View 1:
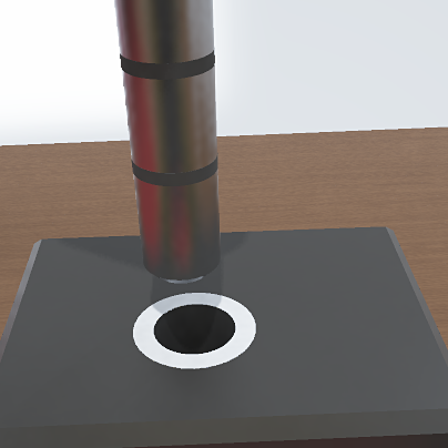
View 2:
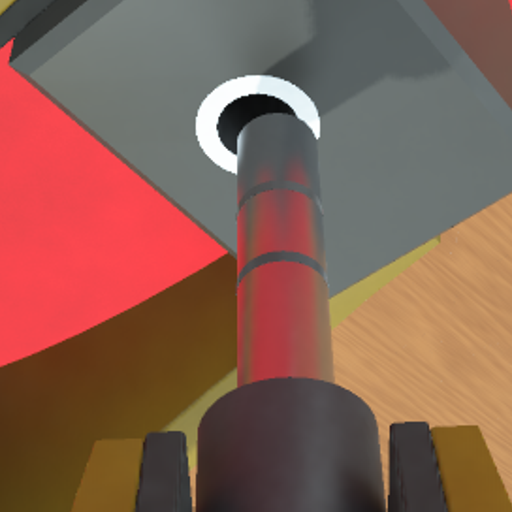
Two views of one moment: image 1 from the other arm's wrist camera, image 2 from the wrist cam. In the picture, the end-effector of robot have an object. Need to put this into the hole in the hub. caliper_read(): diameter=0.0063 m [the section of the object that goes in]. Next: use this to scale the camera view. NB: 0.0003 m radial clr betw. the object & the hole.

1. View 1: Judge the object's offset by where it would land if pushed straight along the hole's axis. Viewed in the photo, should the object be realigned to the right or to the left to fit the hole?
Right
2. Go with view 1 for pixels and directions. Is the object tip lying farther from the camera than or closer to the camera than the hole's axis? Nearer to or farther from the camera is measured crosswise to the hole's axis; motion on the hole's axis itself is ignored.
farther
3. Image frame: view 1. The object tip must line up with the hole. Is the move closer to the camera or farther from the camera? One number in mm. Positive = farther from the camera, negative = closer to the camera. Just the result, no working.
-2.6
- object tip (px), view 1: (182, 268)
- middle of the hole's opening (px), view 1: (194, 328)
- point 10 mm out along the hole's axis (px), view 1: (188, 223)
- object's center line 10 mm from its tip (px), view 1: (174, 154)
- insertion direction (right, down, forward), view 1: [0.01, 0.78, 0.62]
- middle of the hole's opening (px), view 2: (258, 127)
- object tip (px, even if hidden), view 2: (276, 138)
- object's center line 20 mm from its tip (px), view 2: (283, 320)
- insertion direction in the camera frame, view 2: [-0.05, -0.74, 0.67]
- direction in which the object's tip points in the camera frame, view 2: [-0.05, -0.74, 0.67]
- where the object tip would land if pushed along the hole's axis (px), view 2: (275, 105)
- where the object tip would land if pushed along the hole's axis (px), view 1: (185, 310)
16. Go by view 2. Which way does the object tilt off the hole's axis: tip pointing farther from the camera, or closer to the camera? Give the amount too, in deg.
0°
